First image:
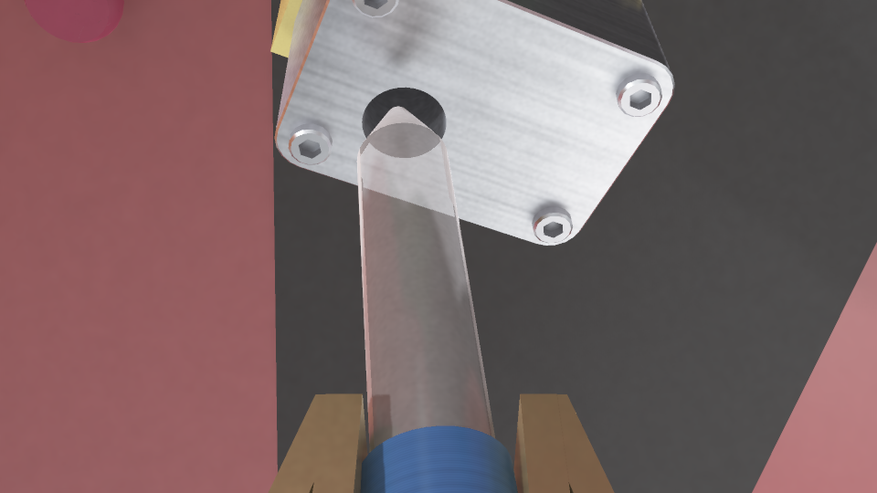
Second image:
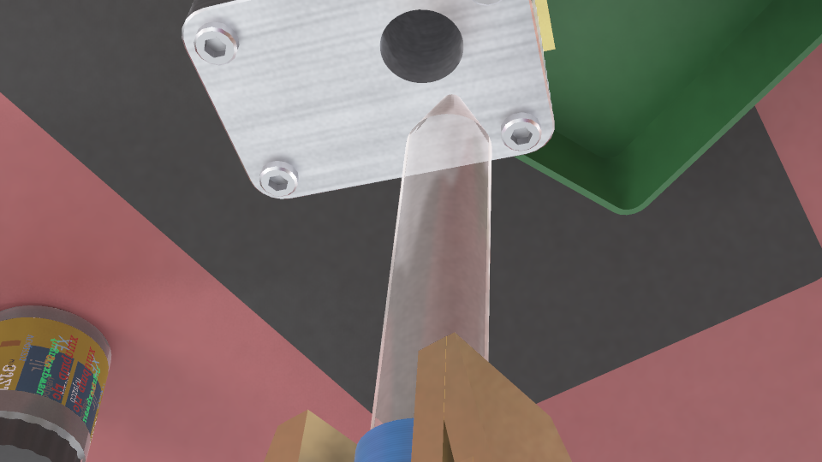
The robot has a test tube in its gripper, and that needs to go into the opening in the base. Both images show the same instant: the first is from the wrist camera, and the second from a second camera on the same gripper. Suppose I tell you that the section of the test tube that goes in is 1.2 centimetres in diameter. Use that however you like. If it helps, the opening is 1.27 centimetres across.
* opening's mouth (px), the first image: (404, 123)
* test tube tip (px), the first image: (398, 115)
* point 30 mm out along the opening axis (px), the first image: (405, 256)
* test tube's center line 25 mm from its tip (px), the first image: (410, 230)
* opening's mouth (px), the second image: (421, 47)
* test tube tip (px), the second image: (452, 102)
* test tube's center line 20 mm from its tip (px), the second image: (445, 192)
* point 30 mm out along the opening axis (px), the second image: (417, 171)
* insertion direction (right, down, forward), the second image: [0.03, -0.67, 0.74]
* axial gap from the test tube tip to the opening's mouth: 7.7 mm
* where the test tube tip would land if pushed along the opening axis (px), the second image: (451, 74)
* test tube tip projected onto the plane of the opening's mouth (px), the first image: (398, 86)
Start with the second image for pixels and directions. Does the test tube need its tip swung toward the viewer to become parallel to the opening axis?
no
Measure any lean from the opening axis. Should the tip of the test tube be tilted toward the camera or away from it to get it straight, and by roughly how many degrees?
Away from the camera, 2.1°
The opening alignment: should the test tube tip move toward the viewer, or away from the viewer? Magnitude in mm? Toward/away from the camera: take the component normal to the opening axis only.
4.7 mm toward
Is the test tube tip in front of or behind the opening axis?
behind
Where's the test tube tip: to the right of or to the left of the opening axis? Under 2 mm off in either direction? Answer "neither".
right
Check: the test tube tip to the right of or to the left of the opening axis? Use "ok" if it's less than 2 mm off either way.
right
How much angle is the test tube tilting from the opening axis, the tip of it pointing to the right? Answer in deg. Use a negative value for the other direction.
+2.7
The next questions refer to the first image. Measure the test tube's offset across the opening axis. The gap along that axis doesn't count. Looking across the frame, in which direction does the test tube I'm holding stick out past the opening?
To the left.
